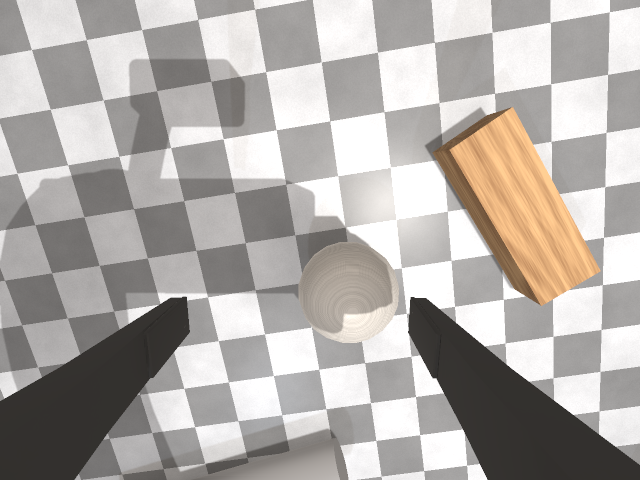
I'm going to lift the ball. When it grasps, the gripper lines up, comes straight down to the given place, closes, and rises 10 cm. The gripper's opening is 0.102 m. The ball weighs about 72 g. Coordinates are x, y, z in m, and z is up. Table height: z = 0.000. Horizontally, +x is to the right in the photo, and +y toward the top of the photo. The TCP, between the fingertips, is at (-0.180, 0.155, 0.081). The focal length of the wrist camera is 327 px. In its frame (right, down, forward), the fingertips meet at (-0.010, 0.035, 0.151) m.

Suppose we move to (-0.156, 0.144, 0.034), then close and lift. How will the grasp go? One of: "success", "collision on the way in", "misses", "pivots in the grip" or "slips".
success
